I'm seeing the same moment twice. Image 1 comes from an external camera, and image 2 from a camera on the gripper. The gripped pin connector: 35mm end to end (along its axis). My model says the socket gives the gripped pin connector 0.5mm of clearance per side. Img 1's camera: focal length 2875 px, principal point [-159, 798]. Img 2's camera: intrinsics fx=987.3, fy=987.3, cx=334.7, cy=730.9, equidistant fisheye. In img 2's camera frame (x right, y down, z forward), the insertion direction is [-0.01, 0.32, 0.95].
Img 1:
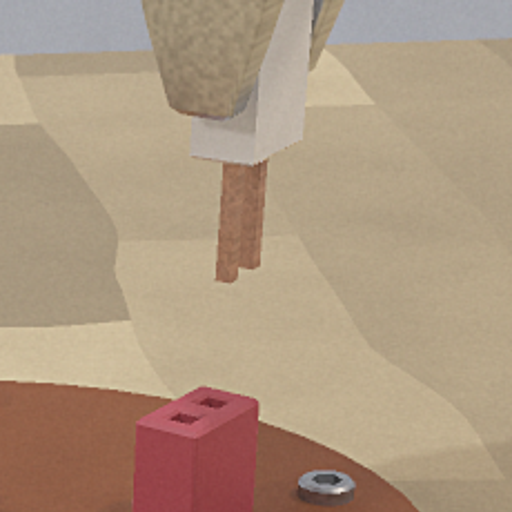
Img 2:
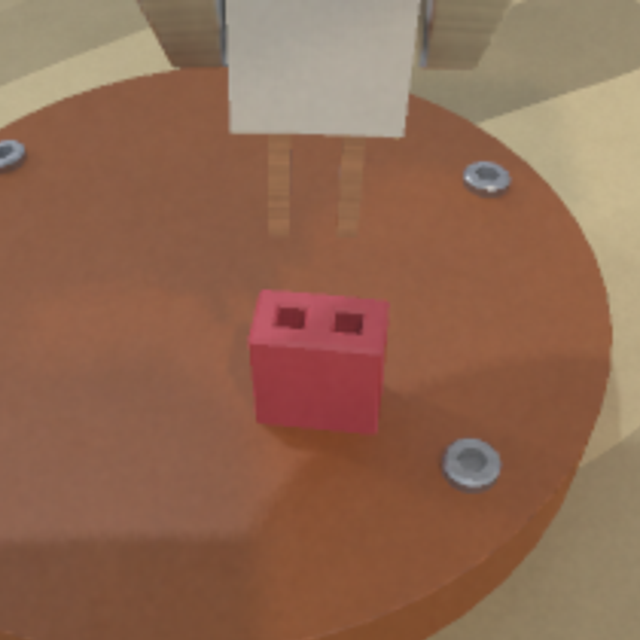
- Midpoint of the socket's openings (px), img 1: [198, 408]
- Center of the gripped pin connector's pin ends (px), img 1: [237, 273]
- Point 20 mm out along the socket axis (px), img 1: [209, 201]
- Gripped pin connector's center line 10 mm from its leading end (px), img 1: [245, 165]
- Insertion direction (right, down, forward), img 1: [0.01, 0.88, 0.47]
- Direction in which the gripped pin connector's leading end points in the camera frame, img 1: [-0.01, 0.89, 0.45]
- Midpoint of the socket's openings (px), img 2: [319, 318]
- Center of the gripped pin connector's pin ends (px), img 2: [313, 229]
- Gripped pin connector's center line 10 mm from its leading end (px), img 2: [317, 127]
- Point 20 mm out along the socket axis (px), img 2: [319, 141]
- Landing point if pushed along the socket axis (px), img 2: [314, 346]
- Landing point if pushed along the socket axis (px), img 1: [229, 416]
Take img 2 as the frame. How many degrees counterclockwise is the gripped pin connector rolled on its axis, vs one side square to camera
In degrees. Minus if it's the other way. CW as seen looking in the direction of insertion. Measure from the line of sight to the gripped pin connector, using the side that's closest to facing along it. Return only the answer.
0
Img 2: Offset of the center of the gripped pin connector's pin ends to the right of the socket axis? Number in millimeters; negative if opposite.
-0.5
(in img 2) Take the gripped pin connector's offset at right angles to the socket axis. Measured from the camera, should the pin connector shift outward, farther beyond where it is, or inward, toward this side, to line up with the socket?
Outward
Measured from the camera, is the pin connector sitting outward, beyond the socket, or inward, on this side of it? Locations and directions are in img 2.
Inward
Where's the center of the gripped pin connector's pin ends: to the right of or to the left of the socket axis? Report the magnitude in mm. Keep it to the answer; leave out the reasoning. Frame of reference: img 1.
2.9 mm right
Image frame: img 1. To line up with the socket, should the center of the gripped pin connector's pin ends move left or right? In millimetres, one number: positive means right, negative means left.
-2.9
